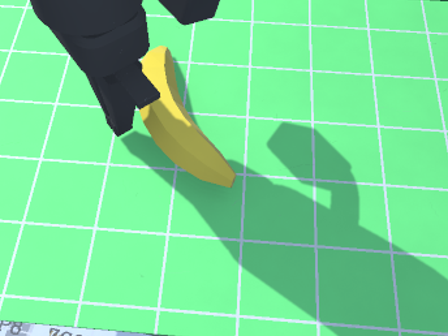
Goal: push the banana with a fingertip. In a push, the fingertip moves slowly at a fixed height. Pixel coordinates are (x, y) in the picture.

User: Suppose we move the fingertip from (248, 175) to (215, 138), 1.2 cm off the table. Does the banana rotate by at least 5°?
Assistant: No.
